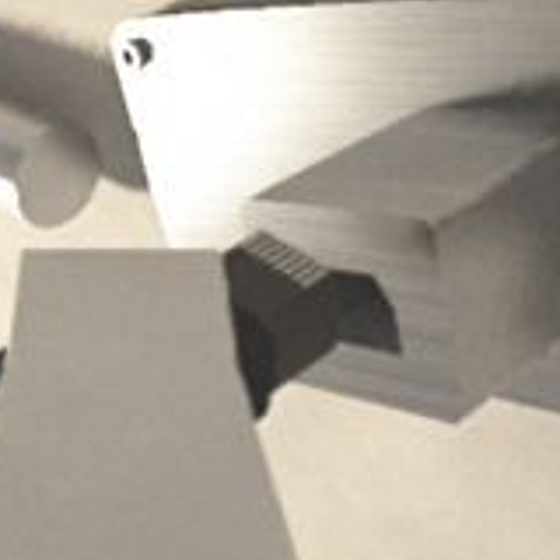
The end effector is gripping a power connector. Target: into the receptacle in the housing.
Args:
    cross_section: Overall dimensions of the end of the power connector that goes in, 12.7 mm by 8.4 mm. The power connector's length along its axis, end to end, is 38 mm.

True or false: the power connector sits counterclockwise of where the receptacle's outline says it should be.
False.
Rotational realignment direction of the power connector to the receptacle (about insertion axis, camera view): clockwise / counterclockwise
counterclockwise
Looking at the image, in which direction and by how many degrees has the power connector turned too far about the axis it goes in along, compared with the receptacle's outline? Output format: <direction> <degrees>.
clockwise 25
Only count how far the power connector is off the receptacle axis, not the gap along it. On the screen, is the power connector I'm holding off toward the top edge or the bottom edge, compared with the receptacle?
top
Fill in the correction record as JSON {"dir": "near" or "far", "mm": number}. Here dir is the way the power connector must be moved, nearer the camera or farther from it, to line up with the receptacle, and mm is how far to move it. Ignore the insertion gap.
{"dir": "far", "mm": 4}
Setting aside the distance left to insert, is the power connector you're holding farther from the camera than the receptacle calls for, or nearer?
Nearer
